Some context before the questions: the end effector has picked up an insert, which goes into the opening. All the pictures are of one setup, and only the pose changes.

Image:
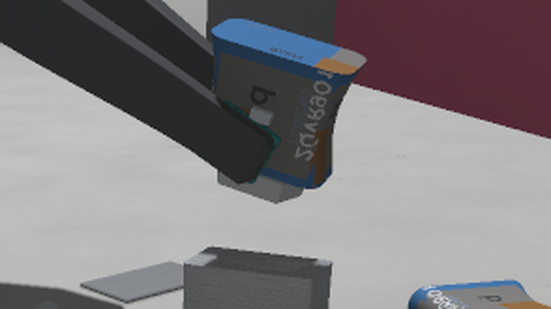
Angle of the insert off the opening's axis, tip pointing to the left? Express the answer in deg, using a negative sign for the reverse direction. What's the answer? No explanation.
11

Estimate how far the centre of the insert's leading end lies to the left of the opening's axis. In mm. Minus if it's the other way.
2.6

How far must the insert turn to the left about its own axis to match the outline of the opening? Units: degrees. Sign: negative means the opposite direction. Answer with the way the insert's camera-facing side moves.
1
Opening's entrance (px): (258, 262)
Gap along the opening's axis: 19.9 mm

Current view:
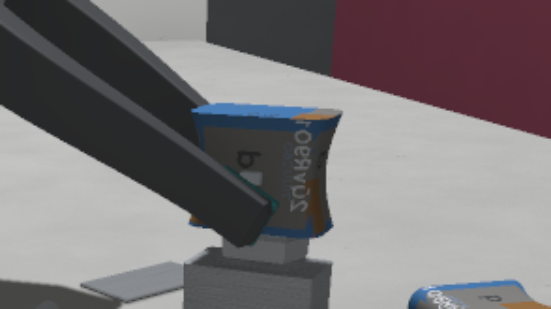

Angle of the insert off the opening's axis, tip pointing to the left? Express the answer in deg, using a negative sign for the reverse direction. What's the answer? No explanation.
0

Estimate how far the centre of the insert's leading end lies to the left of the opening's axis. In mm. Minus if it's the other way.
0.0

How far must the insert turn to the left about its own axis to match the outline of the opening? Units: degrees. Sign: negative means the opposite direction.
0
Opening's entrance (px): (258, 262)
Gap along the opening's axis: 1.7 mm

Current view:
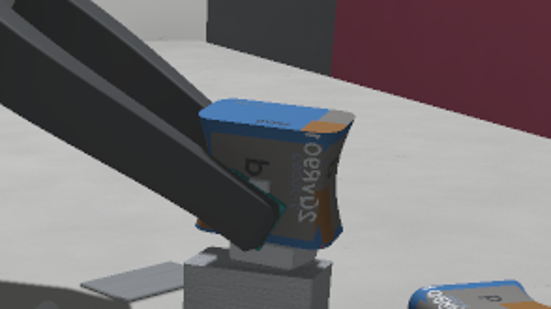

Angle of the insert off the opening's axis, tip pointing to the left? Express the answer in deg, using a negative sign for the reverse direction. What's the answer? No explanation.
1

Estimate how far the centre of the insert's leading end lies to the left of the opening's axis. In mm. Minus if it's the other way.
-2.2

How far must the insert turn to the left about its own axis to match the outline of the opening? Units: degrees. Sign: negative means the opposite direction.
-1
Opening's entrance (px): (258, 262)
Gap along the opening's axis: 2.4 mm
